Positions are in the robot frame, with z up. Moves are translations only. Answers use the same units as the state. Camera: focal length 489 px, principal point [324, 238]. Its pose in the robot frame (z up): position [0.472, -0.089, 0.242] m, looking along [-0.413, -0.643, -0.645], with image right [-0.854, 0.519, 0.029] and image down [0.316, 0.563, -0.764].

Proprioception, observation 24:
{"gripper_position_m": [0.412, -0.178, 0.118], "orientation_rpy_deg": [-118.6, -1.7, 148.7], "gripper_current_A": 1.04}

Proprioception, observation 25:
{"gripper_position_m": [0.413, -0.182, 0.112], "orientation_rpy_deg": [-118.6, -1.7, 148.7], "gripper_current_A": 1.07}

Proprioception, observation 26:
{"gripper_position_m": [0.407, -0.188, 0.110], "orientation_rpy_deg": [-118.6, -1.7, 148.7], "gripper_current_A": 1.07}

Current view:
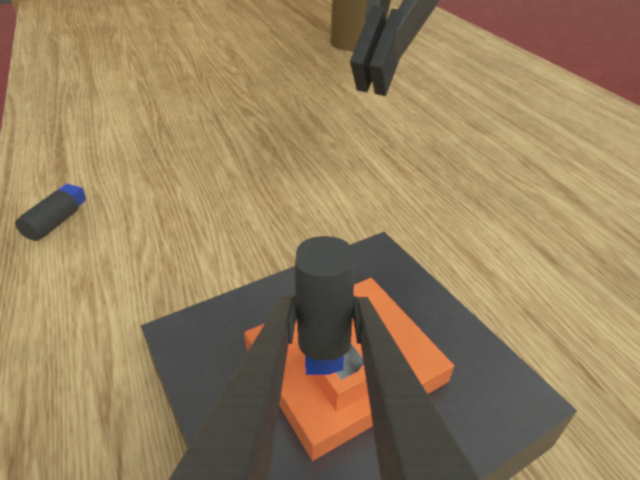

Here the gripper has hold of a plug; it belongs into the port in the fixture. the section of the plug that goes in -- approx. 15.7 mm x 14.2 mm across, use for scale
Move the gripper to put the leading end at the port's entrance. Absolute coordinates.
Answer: [0.391, -0.196, 0.089]
